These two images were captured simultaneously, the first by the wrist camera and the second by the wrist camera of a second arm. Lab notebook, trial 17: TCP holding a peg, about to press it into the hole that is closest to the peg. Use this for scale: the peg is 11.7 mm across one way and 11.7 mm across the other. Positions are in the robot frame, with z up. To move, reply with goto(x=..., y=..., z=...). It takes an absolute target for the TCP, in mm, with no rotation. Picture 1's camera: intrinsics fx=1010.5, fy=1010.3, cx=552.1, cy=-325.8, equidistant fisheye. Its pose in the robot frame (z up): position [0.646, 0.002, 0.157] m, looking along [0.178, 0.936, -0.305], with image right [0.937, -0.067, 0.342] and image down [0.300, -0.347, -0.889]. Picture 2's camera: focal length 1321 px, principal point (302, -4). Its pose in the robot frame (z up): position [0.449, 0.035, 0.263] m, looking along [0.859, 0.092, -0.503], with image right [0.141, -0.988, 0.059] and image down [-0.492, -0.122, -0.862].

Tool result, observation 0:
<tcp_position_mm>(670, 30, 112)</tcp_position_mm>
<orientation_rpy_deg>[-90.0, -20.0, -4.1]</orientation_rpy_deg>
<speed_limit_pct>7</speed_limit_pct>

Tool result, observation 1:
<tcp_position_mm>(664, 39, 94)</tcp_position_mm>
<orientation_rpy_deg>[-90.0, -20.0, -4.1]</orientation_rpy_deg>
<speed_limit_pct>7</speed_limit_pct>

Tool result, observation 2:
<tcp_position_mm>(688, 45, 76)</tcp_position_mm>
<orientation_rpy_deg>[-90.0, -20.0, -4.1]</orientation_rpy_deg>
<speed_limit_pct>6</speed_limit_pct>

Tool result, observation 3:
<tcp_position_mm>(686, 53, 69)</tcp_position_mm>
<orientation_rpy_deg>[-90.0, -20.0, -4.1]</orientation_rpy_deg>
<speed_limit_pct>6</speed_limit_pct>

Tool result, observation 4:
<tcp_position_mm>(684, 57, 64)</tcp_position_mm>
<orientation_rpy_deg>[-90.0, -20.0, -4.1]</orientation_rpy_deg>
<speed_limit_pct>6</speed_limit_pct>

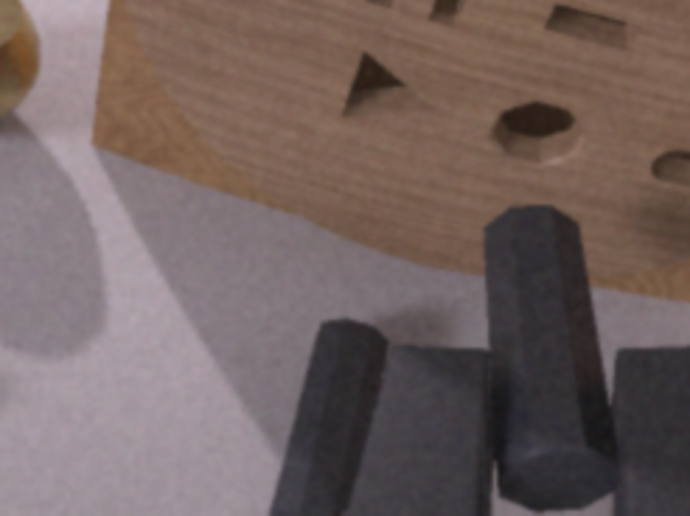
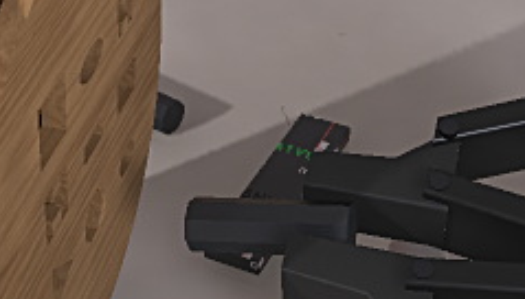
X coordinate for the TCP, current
684
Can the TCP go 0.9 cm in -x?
goto(x=675, y=57, z=64)
